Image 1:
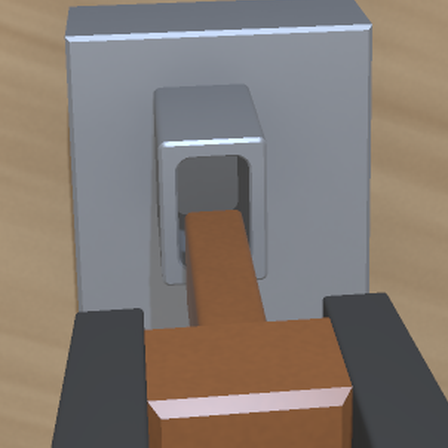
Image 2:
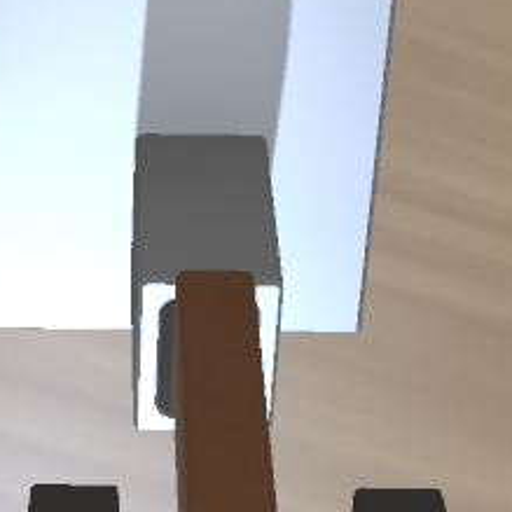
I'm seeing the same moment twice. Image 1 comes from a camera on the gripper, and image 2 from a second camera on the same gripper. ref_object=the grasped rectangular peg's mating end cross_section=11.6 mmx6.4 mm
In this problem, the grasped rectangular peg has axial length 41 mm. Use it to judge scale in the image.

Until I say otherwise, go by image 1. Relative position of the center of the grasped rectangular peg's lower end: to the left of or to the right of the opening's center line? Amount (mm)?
0.9 mm left

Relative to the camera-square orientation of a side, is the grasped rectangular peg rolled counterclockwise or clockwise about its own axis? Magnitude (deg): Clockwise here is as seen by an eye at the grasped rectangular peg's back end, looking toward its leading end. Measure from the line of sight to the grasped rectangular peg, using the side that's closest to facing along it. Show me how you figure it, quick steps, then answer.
Across its leading end, its midline runs from (185, 260) to (242, 257)
Square to the camera, that would run from (186, 264) to (242, 254)
So it's rolled about 8° clockwise
=> 8 deg clockwise

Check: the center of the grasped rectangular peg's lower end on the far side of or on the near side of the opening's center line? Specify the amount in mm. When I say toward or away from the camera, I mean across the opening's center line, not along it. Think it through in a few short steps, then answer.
Image 1: leading end at (214, 259), opening at (214, 213)
Image 2: leading end at (212, 324), opening at (207, 359)
Let g be the gap along the axis, d the offset away from image 1's camera, and s the offset to the right in image 1
s ≈ -0.9 mm
In image 1 it looks 4.9 mm out along the axis: 0.41 g + 0.91 d + 0.01 s = 4.9
In image 2 it looks -2.8 mm out along the axis: 0.7 g - 0.72 d + 0.03 s = -2.8
Solving: g = 1.1 mm, d = 4.9 mm
=> 4.9 mm to the far side
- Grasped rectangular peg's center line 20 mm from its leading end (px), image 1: (229, 352)
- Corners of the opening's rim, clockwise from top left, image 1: (176, 159), (249, 156), (250, 266), (179, 270)
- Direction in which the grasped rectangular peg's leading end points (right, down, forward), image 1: [-0.12, -0.25, 0.96]
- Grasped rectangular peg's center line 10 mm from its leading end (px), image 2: (218, 414)
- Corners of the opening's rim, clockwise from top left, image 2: (162, 299), (258, 300), (250, 417), (157, 416)
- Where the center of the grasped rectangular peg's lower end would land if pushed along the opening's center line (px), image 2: (211, 315)
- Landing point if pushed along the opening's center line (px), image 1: (213, 254)
